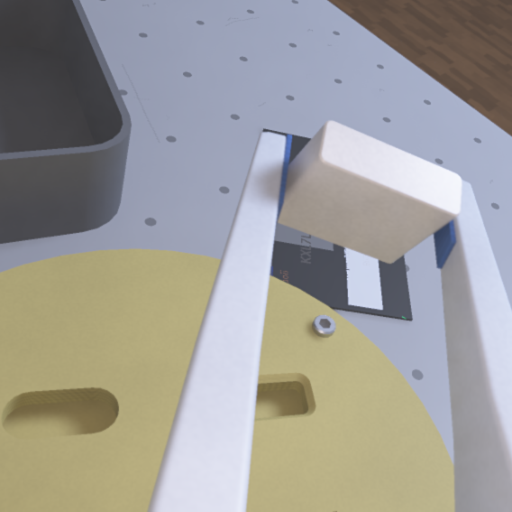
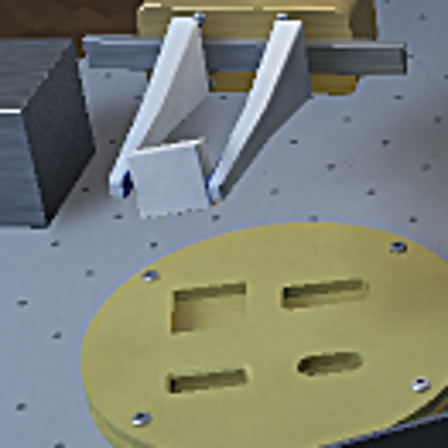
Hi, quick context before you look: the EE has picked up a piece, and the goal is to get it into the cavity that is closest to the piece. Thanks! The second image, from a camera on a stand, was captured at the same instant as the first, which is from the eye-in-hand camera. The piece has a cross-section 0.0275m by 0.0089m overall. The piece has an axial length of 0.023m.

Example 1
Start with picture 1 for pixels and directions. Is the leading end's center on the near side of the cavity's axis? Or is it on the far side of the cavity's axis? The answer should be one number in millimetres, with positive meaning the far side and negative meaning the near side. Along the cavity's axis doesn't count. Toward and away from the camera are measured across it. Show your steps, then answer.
Picture 1: leading end at [334, 223], cavity at [254, 397]
Picture 2: leading end at [181, 210], cavity at [208, 378]
Let g be the gap along the axis, d the offset away from picture 1's camera, and s the offset to the right in picture 1
s ≈ 2.5 mm
In picture 1 it looks 34.8 mm out along the axis: 0.56 g + 0.83 d - 0.01 s = 34.8
In picture 2 it looks 59.6 mm out along the axis: 0.8 g - 0.49 d + 0.34 s = 59.6
Solving: g = 70.1 mm, d = -5.4 mm
Answer: -5.4

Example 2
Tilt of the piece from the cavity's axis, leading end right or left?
left

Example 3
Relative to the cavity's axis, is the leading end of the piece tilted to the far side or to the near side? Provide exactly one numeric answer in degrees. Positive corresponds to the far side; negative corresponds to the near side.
15

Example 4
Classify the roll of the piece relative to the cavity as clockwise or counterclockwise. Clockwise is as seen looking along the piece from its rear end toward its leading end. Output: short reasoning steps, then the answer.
Across its leading end, its midline runs from [269, 198] to [395, 246]
Matched to the cavity, that would run from [268, 216] to [395, 228]
So it's rolled about 16° clockwise
Answer: clockwise
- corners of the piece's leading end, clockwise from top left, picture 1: [273, 178], [397, 226], [393, 266], [264, 218]
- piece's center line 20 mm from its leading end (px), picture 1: [386, 176]
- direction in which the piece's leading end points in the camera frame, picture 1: [-0.47, 0.46, 0.75]
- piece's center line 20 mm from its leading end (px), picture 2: [167, 155]
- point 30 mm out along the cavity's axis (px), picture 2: [196, 312]
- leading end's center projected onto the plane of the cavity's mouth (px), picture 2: [209, 368]
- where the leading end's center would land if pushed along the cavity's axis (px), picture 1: [257, 419]
